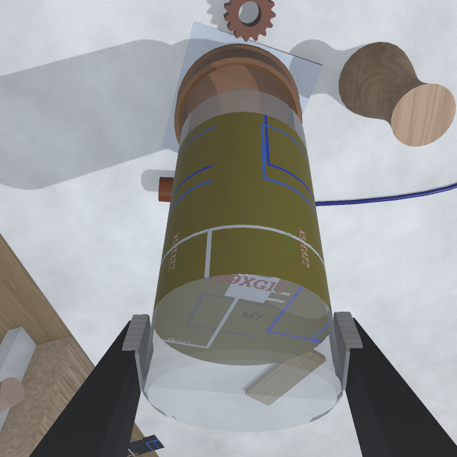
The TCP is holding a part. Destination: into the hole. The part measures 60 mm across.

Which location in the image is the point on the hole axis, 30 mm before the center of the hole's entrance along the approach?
[238, 143]

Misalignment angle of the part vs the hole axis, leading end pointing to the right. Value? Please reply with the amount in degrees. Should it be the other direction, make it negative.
1.0

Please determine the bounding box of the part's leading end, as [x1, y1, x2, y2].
[185, 91, 300, 185]

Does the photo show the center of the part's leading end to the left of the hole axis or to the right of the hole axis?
right

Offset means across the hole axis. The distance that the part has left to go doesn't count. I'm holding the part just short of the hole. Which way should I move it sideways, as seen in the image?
Left.

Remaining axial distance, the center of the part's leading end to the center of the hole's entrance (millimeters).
30.7 mm

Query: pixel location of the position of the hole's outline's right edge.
[294, 123]

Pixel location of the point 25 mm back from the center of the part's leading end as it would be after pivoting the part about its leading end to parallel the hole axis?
[243, 162]

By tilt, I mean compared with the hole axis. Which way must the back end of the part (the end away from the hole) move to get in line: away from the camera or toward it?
Toward it

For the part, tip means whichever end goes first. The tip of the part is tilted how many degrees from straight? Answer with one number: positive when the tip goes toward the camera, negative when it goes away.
+17.6°

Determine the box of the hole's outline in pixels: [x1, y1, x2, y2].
[182, 66, 294, 176]

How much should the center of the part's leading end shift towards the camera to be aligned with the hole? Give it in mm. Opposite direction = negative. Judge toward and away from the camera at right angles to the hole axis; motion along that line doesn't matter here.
-0.7

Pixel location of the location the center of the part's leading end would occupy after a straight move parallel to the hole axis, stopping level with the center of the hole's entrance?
[241, 123]

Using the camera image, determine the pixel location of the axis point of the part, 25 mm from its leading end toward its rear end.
[242, 177]

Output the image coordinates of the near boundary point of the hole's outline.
[236, 66]
